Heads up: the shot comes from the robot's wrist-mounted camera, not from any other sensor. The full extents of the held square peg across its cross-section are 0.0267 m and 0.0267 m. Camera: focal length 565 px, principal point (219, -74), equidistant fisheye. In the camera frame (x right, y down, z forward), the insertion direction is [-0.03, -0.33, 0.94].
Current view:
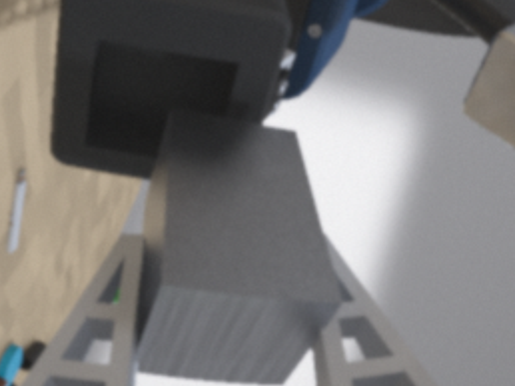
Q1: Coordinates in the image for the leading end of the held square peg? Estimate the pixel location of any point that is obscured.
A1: (218, 167)
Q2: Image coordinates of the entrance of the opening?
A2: (157, 108)
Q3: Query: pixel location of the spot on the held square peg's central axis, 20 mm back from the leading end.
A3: (222, 233)
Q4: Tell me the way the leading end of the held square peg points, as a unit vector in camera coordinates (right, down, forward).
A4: [-0.04, -0.27, 0.96]
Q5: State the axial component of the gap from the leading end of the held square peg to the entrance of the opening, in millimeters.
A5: 7
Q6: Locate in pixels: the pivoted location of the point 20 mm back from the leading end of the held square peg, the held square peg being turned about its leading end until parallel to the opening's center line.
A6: (220, 237)
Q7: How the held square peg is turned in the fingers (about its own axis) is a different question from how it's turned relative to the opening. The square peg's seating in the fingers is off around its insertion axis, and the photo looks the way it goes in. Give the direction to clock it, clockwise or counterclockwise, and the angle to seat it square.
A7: counterclockwise, 14°
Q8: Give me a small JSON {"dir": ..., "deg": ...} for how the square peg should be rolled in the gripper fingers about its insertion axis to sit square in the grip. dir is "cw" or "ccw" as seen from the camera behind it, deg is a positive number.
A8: {"dir": "ccw", "deg": 14}
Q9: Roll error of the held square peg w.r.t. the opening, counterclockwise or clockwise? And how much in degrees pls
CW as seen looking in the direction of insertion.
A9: 4° clockwise
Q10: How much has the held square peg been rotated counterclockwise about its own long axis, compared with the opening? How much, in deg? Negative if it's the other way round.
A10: -4
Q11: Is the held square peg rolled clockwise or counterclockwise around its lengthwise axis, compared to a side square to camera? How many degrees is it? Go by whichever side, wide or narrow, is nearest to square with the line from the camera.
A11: 18° clockwise
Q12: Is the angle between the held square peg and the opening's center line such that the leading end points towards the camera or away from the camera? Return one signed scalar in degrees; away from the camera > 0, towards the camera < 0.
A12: 4
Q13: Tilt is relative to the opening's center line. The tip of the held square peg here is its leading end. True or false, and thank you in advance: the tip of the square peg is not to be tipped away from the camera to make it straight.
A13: True
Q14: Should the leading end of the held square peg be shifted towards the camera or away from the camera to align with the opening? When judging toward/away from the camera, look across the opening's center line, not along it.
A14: Towards
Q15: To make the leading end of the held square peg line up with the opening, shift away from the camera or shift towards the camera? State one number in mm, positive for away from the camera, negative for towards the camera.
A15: -10
